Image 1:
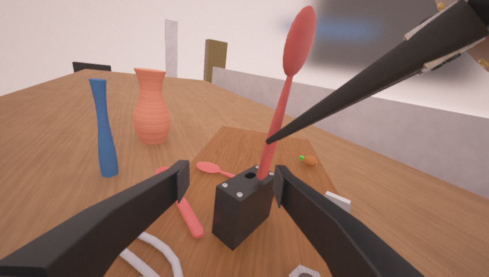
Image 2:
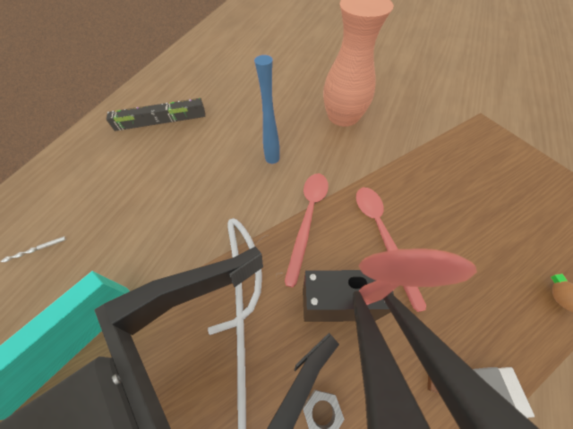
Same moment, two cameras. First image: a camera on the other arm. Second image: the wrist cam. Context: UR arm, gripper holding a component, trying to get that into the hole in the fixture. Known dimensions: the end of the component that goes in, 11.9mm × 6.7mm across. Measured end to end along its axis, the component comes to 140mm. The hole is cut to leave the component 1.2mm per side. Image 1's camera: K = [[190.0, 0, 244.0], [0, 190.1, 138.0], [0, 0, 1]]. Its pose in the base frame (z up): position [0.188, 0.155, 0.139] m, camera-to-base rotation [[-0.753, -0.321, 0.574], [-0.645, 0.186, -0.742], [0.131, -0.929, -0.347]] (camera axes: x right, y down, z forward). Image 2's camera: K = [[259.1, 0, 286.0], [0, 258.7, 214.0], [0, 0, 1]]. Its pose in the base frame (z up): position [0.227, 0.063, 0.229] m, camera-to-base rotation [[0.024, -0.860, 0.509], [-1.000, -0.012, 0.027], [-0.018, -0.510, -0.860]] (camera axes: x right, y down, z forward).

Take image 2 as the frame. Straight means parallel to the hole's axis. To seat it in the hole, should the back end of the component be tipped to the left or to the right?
right
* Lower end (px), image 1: (261, 178)
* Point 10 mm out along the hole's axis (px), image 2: (360, 278)

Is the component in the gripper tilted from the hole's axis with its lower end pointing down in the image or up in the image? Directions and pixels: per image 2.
Up
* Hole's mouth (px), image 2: (357, 282)
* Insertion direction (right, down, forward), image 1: [-0.13, 0.93, 0.35]
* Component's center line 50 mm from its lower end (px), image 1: (273, 134)
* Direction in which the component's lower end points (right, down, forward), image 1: [-0.16, 0.83, 0.53]
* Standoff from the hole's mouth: 3 mm
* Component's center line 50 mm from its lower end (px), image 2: (372, 292)

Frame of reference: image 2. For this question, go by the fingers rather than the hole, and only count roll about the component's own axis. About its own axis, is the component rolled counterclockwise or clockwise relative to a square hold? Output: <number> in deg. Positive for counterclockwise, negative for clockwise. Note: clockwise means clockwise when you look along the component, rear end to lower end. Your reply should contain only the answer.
-11
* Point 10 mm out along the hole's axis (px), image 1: (251, 166)

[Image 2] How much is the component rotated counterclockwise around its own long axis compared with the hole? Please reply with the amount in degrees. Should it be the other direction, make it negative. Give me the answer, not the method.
-11

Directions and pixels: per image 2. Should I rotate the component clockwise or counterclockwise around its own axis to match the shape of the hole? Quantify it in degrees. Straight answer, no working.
Counterclockwise, 11°

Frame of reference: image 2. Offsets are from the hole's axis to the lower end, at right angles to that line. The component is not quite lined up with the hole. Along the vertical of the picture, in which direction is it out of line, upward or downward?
Downward

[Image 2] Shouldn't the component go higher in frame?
Yes
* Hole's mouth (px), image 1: (250, 175)
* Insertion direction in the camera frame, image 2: [0.02, 0.51, 0.86]
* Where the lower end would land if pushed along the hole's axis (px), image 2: (360, 299)
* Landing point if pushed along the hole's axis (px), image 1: (260, 180)
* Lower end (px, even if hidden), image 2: (361, 298)
